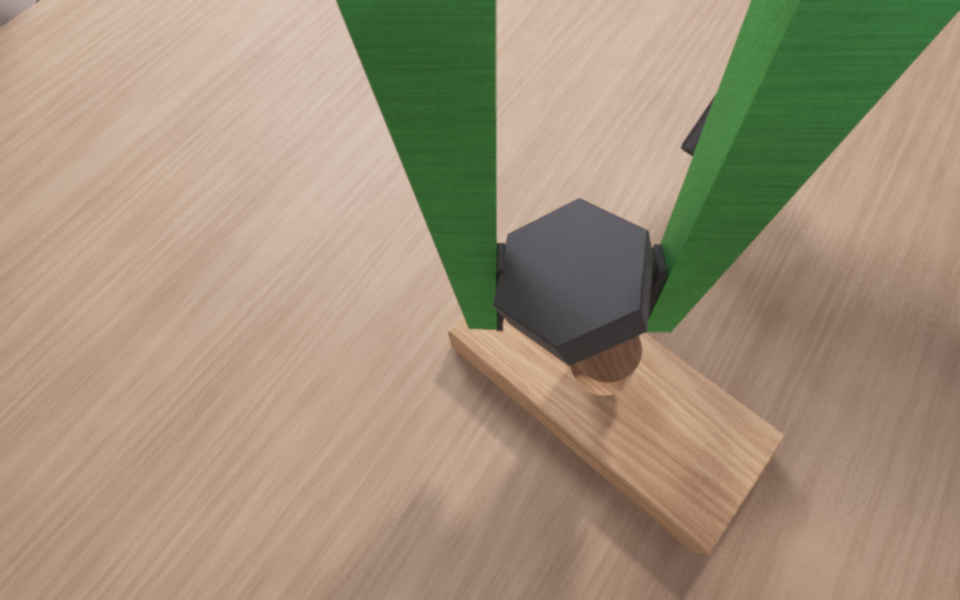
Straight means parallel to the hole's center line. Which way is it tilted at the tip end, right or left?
right

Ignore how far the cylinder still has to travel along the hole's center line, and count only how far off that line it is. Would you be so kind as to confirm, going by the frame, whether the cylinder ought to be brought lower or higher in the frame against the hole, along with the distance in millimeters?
Lower, 0.9 mm

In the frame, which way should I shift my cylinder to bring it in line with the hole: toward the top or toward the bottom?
bottom

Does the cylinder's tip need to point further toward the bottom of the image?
No

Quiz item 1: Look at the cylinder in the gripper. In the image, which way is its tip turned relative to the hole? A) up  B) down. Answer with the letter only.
B

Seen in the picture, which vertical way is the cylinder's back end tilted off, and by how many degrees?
Up, 2°
